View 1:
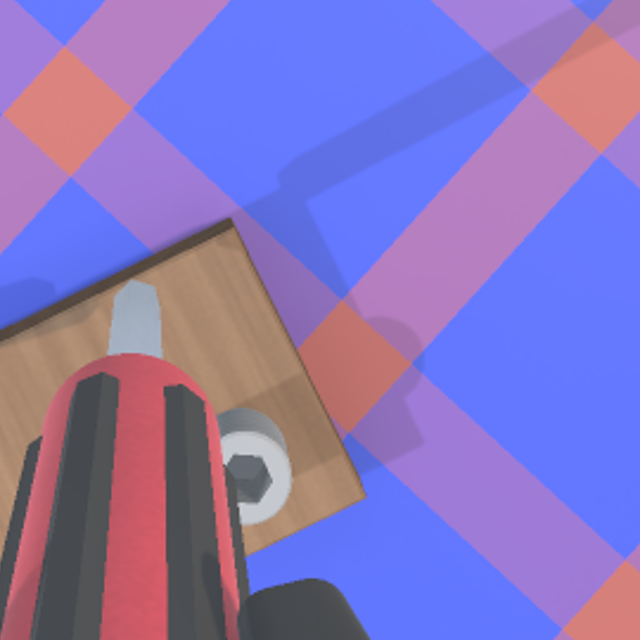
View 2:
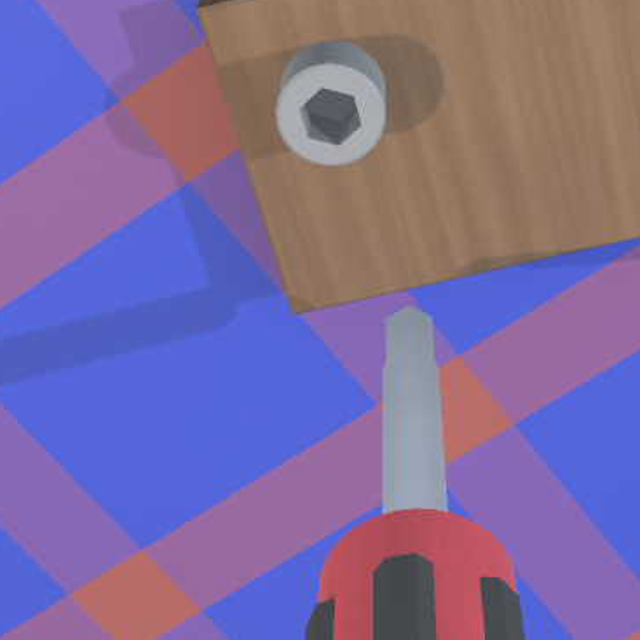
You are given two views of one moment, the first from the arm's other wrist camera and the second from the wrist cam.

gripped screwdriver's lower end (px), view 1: (137, 302)
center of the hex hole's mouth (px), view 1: (246, 479)
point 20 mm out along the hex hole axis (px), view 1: (257, 554)
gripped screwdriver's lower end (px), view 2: (409, 327)
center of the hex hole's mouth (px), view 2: (330, 117)
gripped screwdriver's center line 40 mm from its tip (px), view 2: (416, 550)
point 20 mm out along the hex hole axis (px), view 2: (323, 193)
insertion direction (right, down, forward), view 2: [-0.03, -0.40, 0.92]
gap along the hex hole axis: 2 mm
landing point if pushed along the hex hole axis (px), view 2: (409, 320)
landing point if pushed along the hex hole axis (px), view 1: (137, 298)
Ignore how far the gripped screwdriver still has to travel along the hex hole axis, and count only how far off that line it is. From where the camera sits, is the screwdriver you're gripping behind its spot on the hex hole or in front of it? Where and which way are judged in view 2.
Behind
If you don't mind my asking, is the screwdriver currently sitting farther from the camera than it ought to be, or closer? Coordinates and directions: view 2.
farther
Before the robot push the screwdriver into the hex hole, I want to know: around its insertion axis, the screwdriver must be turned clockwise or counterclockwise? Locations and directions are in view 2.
Counterclockwise
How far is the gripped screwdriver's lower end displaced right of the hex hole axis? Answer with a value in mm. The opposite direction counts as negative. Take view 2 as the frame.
9
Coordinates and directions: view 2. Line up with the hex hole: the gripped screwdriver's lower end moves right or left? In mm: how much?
left, 9 mm
